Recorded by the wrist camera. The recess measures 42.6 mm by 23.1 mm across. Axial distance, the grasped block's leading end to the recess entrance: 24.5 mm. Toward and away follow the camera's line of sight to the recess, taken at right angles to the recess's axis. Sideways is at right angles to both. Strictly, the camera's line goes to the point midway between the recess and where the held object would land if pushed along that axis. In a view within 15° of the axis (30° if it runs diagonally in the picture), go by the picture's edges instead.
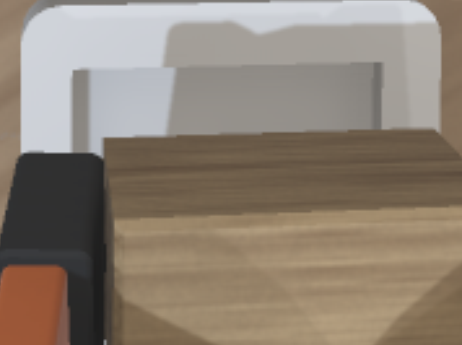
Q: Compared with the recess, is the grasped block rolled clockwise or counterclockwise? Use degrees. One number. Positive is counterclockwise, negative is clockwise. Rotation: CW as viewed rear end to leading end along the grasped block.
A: 0.0

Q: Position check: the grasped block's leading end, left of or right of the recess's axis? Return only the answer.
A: Right

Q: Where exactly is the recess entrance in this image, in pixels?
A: [228, 149]

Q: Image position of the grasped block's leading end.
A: [268, 211]

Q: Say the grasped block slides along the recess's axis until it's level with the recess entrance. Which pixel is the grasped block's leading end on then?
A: [237, 143]

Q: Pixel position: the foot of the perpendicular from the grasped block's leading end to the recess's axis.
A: [258, 218]

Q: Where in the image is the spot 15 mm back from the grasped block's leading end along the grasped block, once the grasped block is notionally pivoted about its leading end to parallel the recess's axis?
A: [293, 265]
